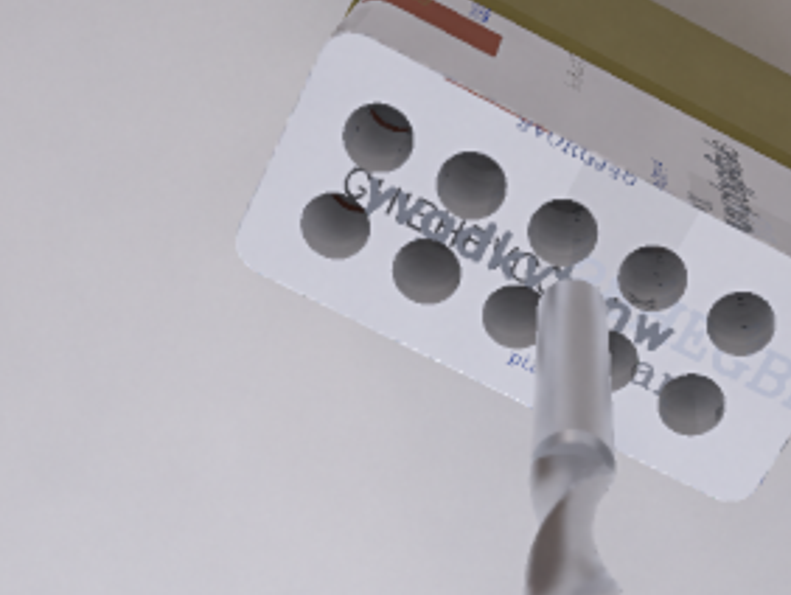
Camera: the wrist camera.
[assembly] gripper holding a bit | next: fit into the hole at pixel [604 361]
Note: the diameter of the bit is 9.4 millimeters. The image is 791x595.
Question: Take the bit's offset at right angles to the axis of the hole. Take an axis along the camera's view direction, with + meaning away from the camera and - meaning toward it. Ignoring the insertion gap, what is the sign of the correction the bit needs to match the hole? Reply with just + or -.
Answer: +
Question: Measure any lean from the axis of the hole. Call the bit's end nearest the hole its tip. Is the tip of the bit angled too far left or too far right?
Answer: Too far left
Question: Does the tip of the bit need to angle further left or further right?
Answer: Further right
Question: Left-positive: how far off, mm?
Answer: 5 mm
